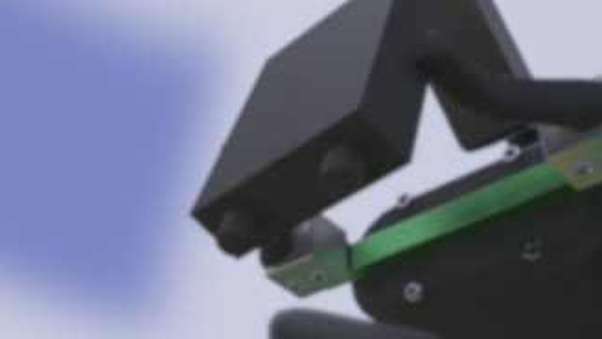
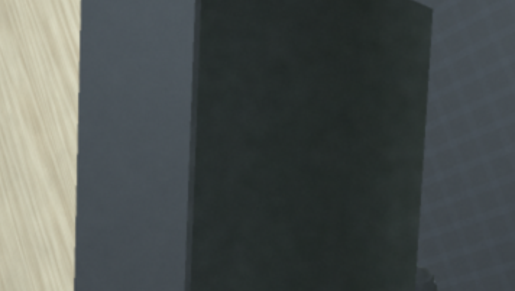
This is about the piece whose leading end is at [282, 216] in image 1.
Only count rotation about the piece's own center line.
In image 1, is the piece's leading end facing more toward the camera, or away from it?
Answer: toward

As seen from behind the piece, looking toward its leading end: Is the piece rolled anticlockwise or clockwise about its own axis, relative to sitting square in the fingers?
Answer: clockwise

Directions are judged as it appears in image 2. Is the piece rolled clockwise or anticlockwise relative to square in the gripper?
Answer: clockwise

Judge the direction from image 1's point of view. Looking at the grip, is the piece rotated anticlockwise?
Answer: yes

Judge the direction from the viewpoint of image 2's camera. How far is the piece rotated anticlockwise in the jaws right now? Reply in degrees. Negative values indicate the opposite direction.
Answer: -5
